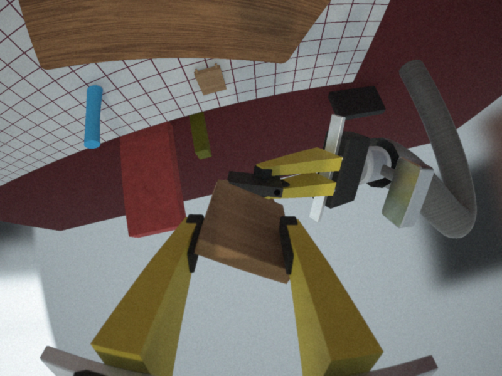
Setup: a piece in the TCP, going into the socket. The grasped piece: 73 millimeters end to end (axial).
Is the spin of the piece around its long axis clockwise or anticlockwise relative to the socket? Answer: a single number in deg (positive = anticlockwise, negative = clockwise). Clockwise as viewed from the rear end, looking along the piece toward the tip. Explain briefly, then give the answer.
Across its tip, its midline runs from [222, 181] to [274, 201]
Matched to the socket, that would run from [220, 188] to [276, 195]
So it's rolled about 17° clockwise
Final answer: -17

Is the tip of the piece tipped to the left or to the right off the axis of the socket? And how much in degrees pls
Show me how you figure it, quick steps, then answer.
Tip at [248, 191]
50 mm back along its center line: [246, 234]
If it were straight, that would be at [248, 233]
The difference has a component of 2.1 px to the left
At about 2.0 px/mm, that's 2.1 / 2.0 = 1.0 mm
Its rear end leans asin(1.0 / 50) = 1° that way, so its tip points to the right
Final answer: 1° right

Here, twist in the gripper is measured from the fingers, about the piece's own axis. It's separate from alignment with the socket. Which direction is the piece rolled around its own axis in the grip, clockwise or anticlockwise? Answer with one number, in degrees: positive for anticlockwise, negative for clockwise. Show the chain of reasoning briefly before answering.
Across its tip, its midline runs from [222, 181] to [274, 201]
Square in the fingers, that would run from [220, 190] to [276, 192]
So it's rolled about 22° clockwise
Final answer: -22

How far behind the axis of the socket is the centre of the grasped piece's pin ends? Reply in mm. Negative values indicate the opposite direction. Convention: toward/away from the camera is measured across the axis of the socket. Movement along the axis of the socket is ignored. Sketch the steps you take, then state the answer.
Tip at [248, 191], socket at [254, 190]
Gap along the axis ≈ 13.4 mm
Pushed straight in, it lands at [248, 184]
Its miss has a component of 6.1 px toward the viewer
Scale that way ≈ 1.27 px/mm
Offset = 6.1 / 1.27 = 4.8 mm
Final answer: -4.8
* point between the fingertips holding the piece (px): [241, 224]
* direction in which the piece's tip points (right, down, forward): [0.01, -0.41, 0.91]
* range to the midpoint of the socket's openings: 18.8 cm
